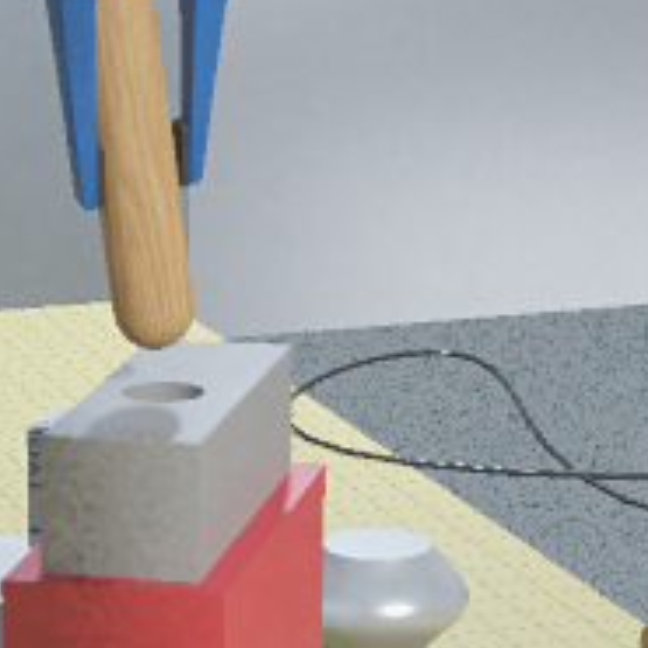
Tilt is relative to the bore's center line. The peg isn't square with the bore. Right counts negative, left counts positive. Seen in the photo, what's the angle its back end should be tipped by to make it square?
-8°

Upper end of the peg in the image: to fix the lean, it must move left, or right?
right
